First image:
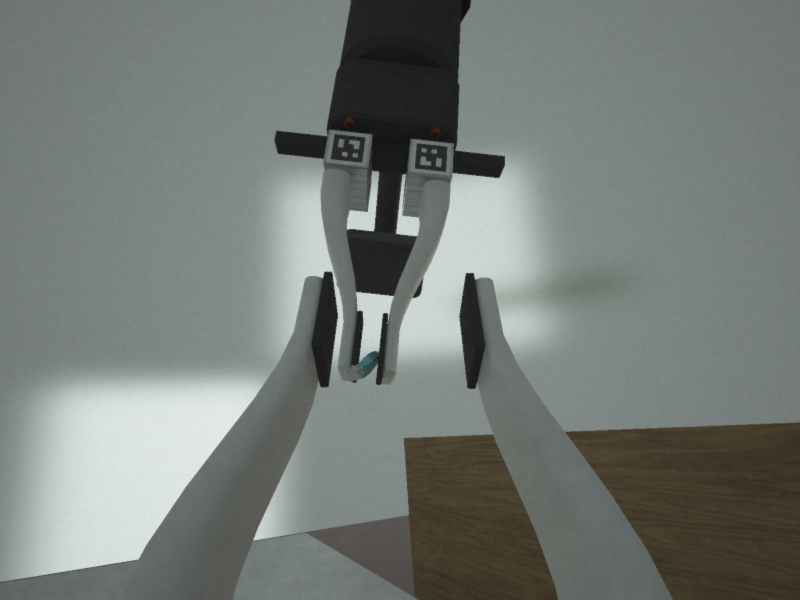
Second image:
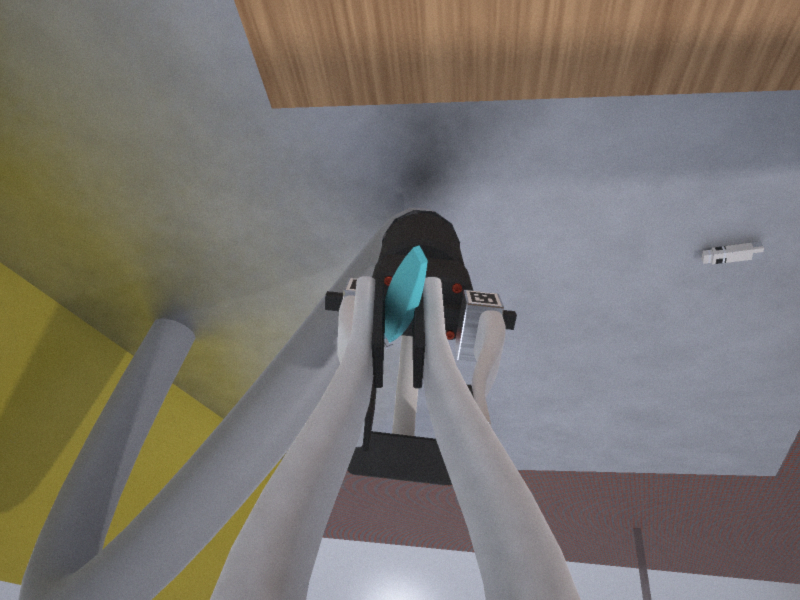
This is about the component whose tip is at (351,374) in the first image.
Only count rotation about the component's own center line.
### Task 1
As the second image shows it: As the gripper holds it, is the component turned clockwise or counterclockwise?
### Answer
Counterclockwise
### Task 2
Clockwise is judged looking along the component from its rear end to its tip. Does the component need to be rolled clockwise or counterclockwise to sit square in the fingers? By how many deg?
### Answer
25.8° clockwise
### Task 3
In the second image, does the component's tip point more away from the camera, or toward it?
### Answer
Away
